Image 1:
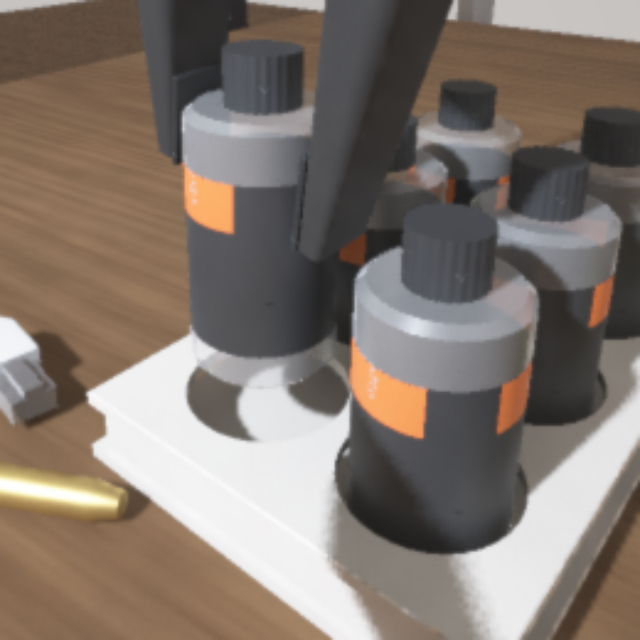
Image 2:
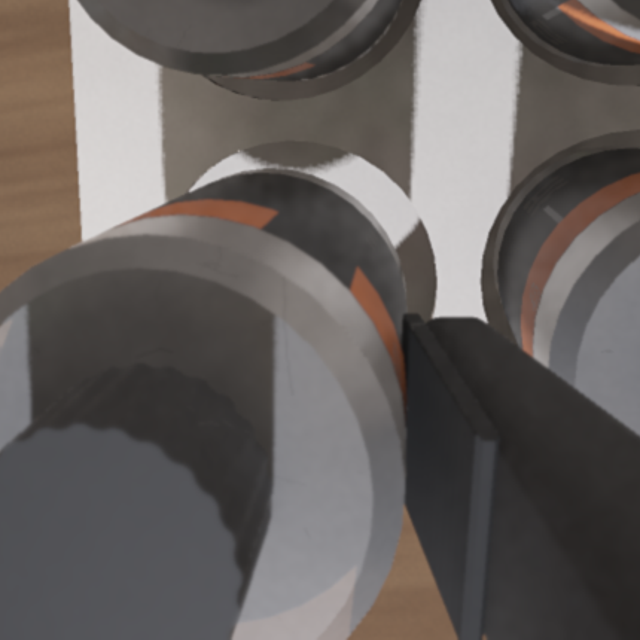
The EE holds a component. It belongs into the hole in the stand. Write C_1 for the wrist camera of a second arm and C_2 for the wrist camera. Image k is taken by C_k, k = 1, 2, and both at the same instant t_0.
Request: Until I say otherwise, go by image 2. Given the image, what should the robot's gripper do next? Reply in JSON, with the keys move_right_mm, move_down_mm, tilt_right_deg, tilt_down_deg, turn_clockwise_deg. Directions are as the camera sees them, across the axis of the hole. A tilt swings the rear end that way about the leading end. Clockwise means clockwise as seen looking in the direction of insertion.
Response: {"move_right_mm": 1.2, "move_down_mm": -0.1, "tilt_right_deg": 0, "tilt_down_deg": 0, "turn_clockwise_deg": 0}
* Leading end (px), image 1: (264, 348)
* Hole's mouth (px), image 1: (268, 385)
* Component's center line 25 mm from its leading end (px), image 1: (264, 254)
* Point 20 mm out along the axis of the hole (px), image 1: (268, 313)
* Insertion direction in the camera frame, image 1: [-0.02, 0.94, 0.33]
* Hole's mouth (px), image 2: (292, 281)
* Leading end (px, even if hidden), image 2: (273, 296)
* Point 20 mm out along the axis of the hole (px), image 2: (272, 314)
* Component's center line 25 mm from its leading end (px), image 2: (240, 346)
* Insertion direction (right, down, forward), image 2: [0.22, -0.11, 0.97]
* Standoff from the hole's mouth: 0.99 cm
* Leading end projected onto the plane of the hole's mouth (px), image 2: (283, 281)
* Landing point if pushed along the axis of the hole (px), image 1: (264, 383)

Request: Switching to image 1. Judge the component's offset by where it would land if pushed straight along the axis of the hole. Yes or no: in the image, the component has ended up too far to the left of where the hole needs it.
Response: Yes

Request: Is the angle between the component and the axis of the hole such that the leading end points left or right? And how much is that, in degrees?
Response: 0°
